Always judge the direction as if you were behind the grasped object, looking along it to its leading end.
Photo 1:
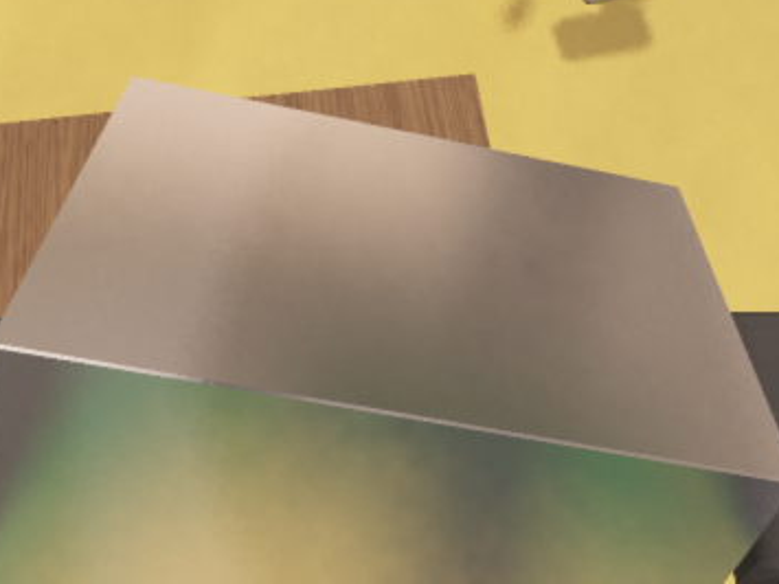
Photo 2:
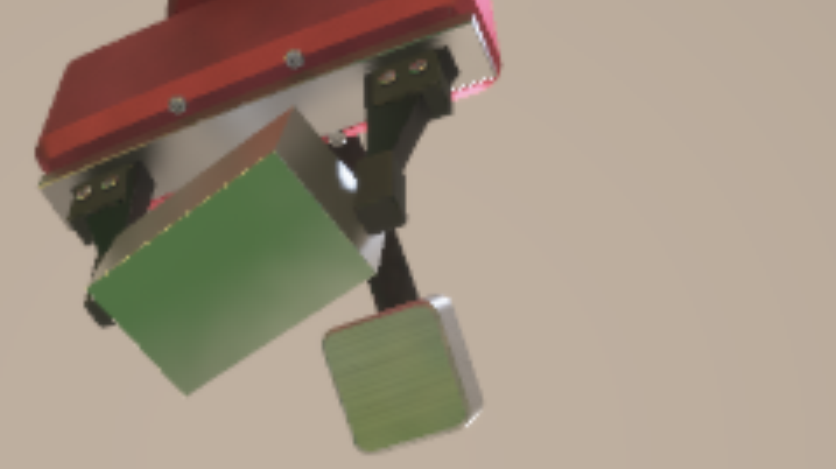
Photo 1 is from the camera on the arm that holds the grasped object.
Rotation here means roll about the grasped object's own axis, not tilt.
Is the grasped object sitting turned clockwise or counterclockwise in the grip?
Clockwise
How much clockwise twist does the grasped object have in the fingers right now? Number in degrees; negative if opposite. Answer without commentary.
15
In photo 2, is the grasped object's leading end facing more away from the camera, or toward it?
Toward
